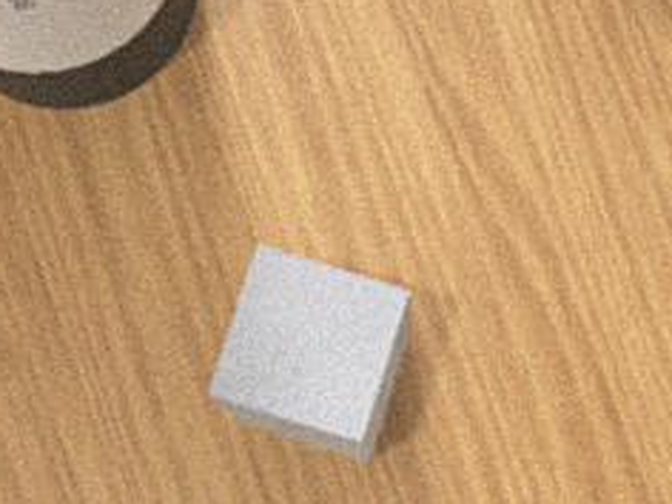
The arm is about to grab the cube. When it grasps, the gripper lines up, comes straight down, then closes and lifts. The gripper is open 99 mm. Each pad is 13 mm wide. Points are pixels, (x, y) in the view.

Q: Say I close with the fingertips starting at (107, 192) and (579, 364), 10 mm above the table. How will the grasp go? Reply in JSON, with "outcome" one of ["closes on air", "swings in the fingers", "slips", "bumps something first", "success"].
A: {"outcome": "success"}
